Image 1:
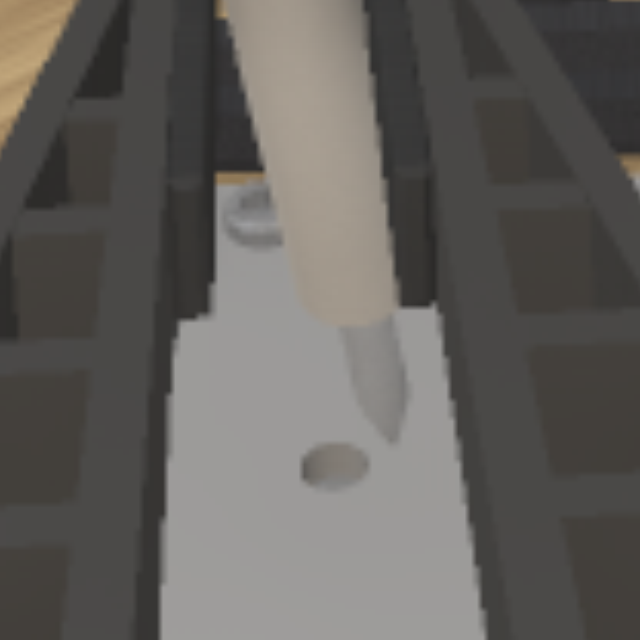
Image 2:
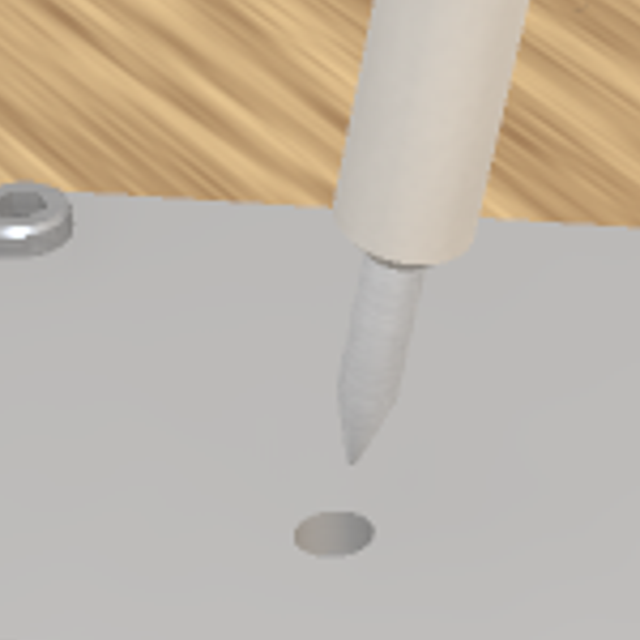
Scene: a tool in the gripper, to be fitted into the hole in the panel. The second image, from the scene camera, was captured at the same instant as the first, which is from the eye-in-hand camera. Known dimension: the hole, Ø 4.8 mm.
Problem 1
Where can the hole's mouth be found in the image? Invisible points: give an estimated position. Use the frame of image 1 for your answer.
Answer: (334, 466)

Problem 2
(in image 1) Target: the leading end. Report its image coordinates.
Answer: (393, 442)

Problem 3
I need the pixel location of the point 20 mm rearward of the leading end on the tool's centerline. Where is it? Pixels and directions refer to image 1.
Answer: (351, 257)

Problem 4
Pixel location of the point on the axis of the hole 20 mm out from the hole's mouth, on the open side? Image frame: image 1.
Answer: (310, 228)

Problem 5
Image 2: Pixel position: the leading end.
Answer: (351, 462)

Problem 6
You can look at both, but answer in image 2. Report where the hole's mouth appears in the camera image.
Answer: (333, 534)

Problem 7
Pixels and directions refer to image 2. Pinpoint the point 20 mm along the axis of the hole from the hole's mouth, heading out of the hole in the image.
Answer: (307, 242)

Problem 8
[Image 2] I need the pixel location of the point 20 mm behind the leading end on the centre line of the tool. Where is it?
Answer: (409, 195)

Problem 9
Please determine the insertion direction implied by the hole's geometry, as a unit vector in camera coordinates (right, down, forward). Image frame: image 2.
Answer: [0.02, 0.76, 0.65]

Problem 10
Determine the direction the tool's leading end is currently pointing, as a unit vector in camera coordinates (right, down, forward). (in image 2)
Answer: [-0.22, 0.68, 0.70]

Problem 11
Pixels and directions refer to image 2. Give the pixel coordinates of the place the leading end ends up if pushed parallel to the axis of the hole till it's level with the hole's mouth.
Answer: (354, 493)

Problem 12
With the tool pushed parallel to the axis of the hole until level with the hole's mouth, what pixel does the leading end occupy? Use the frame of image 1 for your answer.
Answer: (395, 468)

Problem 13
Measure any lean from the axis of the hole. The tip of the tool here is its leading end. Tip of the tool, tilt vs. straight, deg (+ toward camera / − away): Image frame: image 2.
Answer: -7.0°

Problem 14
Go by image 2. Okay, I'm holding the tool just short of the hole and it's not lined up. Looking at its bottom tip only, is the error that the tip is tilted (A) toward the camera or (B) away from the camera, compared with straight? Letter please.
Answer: B

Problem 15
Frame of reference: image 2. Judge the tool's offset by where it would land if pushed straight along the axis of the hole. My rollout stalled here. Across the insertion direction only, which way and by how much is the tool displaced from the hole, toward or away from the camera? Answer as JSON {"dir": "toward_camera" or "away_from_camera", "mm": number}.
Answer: {"dir": "away_from_camera", "mm": 4.1}

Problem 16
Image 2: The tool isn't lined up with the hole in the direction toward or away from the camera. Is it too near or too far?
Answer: Too far

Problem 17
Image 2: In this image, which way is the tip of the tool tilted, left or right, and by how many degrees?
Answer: Left, 13.1 degrees

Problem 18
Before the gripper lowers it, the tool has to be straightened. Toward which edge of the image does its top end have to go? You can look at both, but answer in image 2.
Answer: Left

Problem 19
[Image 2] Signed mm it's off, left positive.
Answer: -1.4 mm

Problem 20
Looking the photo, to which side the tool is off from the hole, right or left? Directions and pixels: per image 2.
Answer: Right

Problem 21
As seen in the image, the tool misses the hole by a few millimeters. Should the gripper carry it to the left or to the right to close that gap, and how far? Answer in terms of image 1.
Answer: To the left, 4.3 mm

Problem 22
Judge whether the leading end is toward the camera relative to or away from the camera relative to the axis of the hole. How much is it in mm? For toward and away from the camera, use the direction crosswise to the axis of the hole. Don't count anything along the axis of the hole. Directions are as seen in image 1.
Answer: 0.8 mm toward
